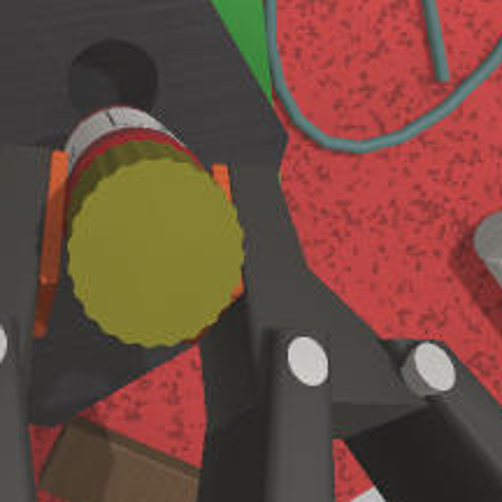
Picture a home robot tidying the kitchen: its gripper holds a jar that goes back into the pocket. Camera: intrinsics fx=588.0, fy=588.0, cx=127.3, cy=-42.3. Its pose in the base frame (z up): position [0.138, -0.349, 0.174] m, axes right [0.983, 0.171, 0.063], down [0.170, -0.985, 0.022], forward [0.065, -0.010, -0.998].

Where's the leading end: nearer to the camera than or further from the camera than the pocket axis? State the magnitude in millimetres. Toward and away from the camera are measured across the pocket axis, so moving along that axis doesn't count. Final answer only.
further, 5 mm
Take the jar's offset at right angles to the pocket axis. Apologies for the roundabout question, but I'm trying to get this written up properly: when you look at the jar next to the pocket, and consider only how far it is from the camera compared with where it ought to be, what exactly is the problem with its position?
It's too far from the camera
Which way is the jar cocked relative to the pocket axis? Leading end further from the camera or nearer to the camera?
further
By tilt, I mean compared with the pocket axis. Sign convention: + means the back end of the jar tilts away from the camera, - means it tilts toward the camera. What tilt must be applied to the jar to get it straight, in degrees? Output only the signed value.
+17
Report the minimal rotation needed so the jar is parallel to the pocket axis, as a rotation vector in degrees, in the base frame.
[17, 1, -1]
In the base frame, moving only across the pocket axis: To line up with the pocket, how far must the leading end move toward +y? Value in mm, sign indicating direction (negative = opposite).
5
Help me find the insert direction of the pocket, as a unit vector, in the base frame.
[-0.05, 0.14, -0.99]
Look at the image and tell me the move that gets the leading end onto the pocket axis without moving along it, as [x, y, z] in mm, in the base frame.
[-0.2, 4.9, 0.7]
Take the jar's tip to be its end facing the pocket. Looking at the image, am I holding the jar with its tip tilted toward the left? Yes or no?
Yes
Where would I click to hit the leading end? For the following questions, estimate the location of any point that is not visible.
(116, 158)
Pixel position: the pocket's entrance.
(112, 85)
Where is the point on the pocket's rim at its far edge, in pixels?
(118, 128)
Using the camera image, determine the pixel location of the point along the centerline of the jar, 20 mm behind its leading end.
(128, 185)
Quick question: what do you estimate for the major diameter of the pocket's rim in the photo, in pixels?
95 px
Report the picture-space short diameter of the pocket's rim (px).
89 px
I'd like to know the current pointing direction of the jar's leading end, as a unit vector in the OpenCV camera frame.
[-0.11, 0.13, 0.99]
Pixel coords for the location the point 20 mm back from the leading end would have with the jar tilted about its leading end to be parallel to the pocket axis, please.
(124, 222)
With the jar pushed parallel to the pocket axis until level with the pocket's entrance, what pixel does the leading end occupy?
(109, 105)
